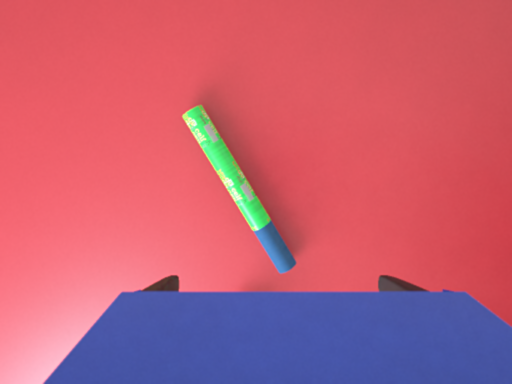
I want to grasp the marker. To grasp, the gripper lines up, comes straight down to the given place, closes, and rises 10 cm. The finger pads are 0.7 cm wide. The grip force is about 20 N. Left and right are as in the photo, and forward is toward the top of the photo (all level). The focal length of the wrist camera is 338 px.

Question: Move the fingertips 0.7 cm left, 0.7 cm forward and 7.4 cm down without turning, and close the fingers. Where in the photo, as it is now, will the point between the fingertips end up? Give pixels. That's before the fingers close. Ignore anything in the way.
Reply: [262, 226]

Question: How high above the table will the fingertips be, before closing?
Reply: 3.4 cm

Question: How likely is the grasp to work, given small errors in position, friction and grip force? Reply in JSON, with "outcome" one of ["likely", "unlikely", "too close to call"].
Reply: {"outcome": "unlikely"}

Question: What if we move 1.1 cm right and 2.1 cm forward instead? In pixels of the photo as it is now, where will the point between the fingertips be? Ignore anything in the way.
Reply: [301, 240]

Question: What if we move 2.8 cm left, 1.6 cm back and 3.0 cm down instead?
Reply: [227, 285]
